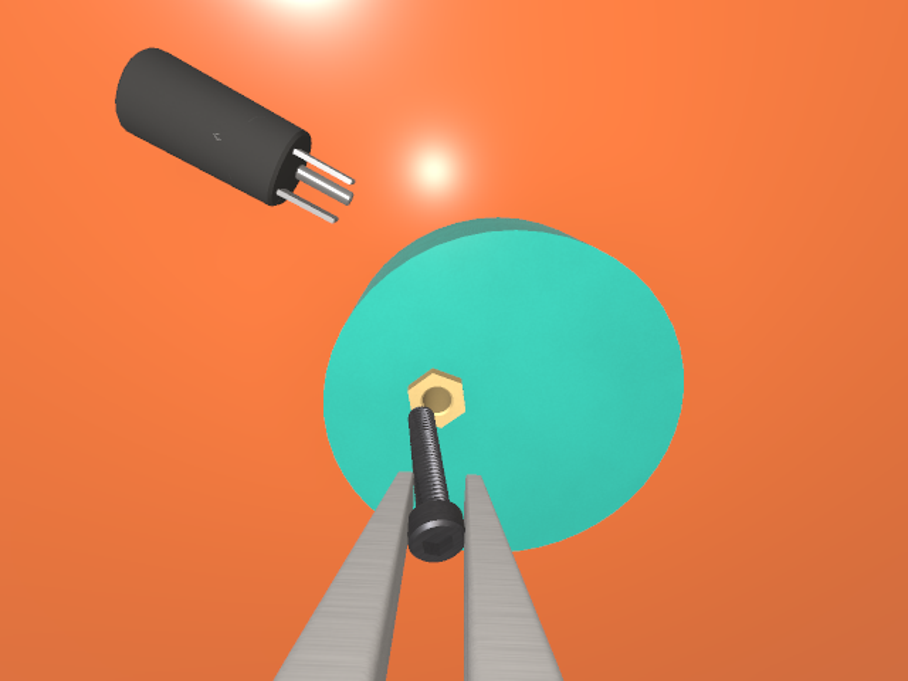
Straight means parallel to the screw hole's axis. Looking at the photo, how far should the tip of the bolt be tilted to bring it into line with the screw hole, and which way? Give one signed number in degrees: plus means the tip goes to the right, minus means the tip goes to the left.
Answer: 6°

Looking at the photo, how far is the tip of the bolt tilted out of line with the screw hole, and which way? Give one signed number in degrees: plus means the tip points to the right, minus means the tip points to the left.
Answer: -6°

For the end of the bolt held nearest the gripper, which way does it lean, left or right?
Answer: right

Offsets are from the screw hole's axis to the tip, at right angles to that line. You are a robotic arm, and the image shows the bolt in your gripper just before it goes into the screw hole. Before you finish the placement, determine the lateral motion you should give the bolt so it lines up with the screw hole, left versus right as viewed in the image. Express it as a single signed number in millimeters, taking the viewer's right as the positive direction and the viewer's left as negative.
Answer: +4.7 mm

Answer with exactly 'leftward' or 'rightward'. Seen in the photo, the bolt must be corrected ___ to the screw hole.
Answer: rightward

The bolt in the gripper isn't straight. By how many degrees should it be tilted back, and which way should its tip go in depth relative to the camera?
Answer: 6°, tip away from the camera

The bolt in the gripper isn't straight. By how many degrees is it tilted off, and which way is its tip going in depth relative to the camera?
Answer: 6°, tip toward the camera

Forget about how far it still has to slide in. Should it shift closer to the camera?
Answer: Yes

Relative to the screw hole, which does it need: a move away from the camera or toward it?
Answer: toward

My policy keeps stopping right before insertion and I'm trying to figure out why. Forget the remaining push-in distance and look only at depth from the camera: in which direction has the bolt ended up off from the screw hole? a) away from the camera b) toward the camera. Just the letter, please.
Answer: a
